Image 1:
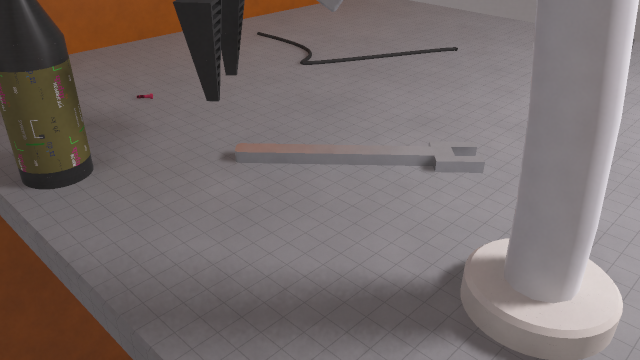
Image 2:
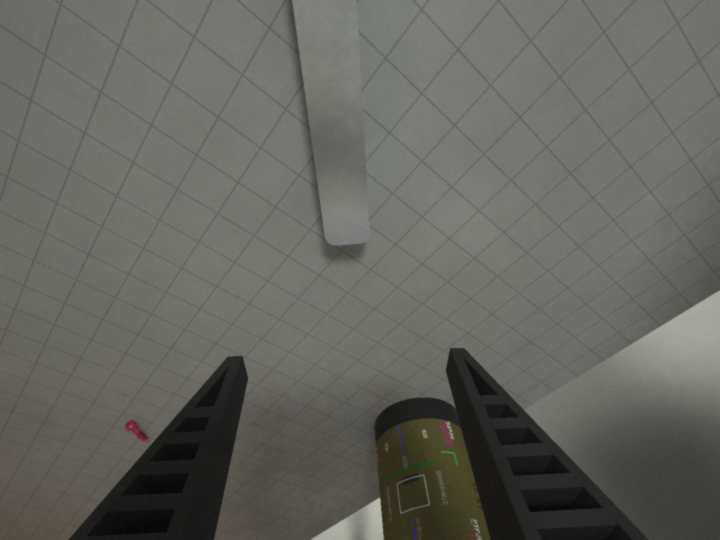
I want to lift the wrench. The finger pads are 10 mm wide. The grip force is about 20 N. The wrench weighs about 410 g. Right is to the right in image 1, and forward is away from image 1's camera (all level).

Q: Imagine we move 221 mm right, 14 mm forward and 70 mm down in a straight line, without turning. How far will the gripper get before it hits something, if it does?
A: About 195 mm
